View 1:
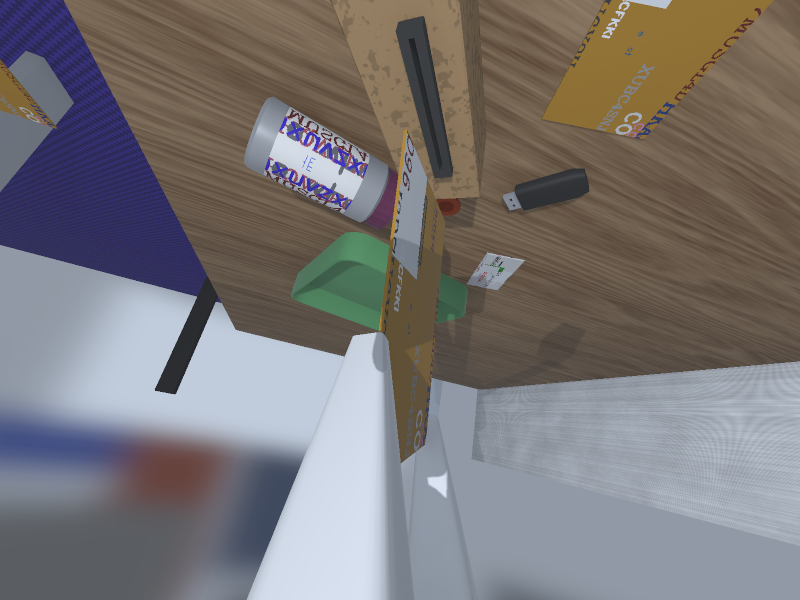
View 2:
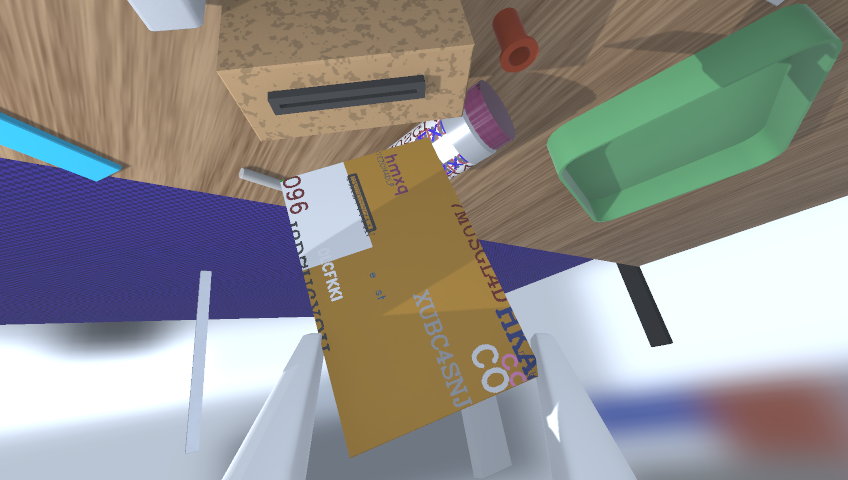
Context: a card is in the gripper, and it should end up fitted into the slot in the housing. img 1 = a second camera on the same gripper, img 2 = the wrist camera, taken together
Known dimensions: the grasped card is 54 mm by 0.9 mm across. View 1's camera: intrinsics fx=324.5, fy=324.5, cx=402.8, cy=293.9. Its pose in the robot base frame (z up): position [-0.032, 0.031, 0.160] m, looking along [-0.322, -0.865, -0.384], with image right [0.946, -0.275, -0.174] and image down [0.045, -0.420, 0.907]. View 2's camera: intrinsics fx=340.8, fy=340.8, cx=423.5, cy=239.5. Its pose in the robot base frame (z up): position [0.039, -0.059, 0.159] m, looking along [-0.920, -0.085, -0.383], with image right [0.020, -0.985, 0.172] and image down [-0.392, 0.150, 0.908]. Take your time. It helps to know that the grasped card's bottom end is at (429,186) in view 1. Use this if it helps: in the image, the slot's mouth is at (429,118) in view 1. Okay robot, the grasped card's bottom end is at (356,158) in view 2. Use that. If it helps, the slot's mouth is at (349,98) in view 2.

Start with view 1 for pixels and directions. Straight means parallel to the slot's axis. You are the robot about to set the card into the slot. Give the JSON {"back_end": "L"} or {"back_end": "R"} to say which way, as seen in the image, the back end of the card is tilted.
{"back_end": "R"}

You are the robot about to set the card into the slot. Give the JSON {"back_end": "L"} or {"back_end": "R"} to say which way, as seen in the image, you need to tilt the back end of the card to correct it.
{"back_end": "L"}

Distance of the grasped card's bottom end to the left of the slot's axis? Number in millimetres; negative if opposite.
-4.5

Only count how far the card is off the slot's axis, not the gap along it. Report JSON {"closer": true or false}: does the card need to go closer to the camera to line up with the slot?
{"closer": false}

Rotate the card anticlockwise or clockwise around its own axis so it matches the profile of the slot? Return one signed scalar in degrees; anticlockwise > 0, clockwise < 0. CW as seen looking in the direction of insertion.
0

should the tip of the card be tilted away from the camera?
yes
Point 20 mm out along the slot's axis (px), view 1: (421,157)
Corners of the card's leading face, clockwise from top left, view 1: (405,133), (408,132), (444,220), (442,220)
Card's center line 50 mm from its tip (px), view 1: (414,334)
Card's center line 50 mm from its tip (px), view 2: (404,287)
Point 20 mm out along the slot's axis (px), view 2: (354,138)
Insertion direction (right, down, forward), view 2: [-0.17, -0.91, 0.38]
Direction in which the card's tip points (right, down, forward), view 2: [-0.36, -0.86, 0.37]
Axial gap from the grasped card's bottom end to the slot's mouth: 33.0 mm
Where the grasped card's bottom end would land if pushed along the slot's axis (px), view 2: (348,89)
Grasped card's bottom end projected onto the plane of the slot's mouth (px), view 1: (441,117)

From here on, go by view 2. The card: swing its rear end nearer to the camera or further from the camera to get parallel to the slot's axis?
Further

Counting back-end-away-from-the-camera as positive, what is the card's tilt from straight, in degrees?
-2 degrees

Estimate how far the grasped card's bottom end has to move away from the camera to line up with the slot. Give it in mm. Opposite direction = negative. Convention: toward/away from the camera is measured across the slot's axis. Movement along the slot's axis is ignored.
4.7

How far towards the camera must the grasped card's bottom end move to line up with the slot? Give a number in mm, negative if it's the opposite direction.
-4.7

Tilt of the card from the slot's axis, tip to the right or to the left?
Left

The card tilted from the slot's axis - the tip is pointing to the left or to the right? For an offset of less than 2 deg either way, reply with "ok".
Left
